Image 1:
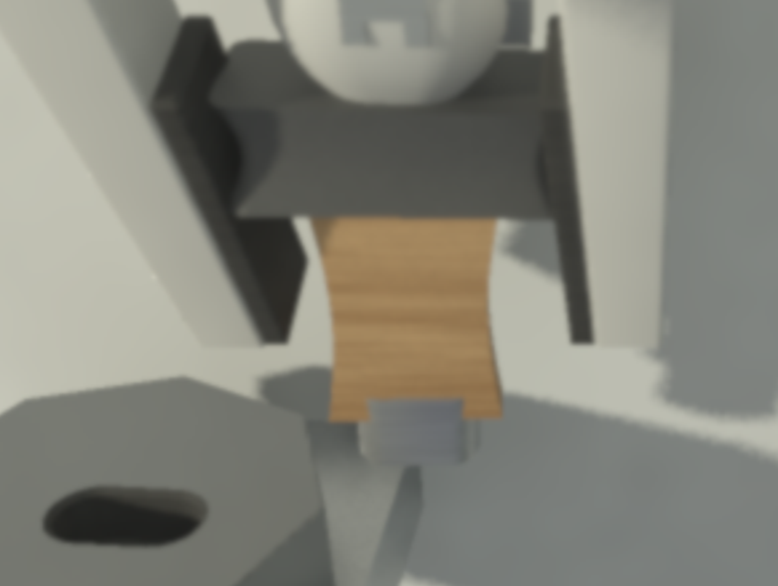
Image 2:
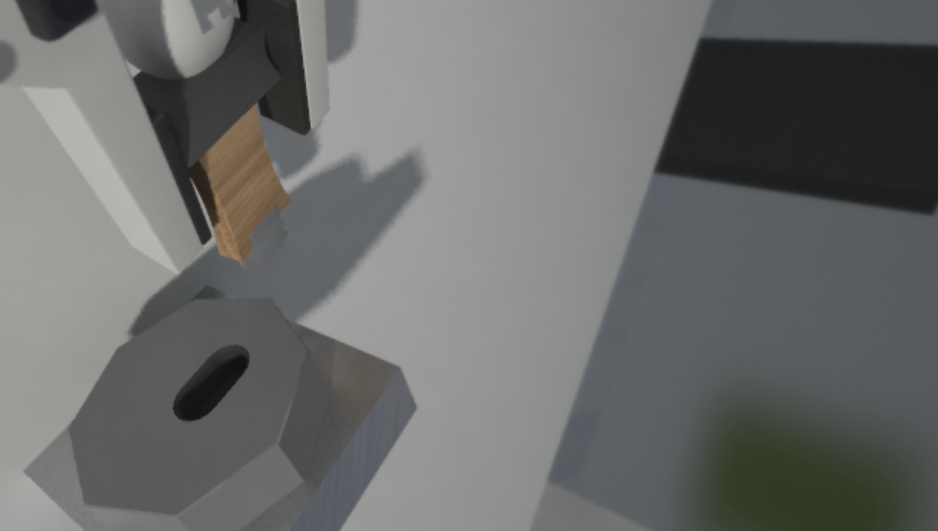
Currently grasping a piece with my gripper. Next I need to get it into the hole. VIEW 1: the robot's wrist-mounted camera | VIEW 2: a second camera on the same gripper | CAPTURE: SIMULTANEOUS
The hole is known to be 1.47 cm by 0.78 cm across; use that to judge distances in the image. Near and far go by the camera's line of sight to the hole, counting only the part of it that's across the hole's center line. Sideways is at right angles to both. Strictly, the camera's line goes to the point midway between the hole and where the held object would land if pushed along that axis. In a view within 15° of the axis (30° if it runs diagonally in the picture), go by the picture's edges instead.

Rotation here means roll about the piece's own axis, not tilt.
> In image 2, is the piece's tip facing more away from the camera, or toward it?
Away

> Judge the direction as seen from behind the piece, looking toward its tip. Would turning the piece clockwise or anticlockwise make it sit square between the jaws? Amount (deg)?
7.4 degrees clockwise

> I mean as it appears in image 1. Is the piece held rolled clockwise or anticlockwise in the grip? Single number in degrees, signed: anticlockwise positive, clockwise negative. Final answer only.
7.4

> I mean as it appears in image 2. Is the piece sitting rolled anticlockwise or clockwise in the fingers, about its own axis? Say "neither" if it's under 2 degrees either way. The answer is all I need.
Anticlockwise

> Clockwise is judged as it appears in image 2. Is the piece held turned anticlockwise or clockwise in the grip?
Anticlockwise
